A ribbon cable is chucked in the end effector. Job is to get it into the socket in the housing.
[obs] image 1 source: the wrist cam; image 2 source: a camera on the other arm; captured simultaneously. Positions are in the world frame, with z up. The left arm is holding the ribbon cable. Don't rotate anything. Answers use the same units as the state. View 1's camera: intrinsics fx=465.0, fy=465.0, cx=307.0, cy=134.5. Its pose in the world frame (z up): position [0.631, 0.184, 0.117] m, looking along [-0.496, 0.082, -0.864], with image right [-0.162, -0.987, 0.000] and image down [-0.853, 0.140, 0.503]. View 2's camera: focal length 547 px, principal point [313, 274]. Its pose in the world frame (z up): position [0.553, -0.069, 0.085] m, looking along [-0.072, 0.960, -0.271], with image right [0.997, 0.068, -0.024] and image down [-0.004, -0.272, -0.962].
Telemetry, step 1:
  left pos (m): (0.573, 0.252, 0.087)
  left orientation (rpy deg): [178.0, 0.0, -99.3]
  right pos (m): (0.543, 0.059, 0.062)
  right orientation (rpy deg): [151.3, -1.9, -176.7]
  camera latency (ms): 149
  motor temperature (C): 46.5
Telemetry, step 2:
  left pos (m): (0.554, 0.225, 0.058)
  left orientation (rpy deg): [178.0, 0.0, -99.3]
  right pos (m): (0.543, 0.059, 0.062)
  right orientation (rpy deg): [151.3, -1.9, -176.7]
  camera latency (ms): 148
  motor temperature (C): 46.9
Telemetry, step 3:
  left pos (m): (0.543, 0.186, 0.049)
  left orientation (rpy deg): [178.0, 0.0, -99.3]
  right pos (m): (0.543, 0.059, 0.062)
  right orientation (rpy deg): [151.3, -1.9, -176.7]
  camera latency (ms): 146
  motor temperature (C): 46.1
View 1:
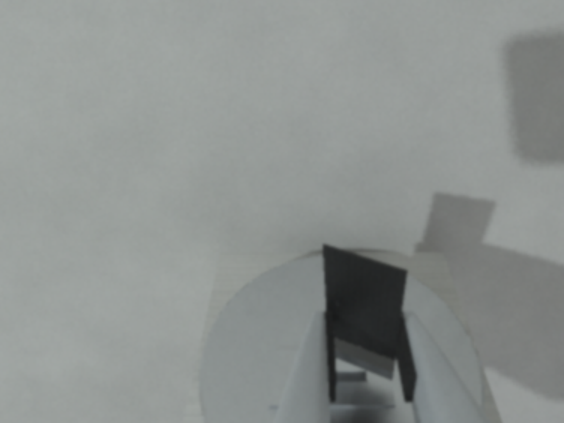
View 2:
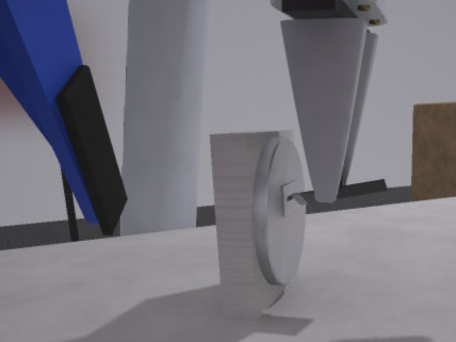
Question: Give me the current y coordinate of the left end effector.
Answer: 0.186 m
